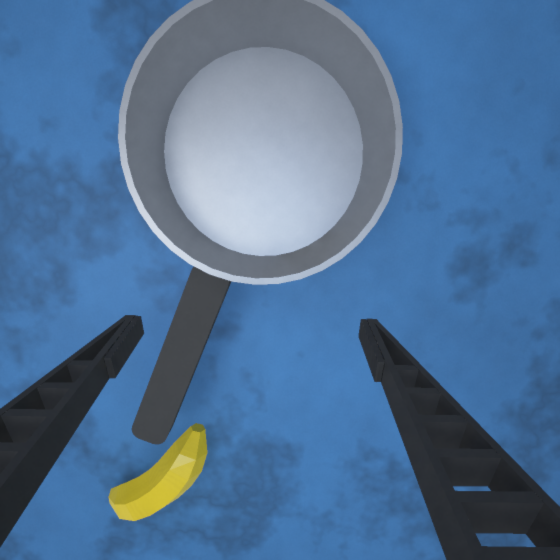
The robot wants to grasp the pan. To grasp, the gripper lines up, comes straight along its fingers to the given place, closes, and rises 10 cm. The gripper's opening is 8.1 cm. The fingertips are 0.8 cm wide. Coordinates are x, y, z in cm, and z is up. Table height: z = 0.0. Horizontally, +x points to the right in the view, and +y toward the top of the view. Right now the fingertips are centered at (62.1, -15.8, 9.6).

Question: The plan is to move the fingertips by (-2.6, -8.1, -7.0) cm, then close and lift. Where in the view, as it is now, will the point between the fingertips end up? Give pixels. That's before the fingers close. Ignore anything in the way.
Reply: (221, 415)

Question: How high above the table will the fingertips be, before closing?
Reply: 2.6 cm

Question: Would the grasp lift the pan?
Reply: No

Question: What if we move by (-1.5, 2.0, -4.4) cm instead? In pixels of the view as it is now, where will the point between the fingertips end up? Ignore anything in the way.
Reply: (228, 259)

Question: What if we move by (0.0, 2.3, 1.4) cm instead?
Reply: (246, 272)
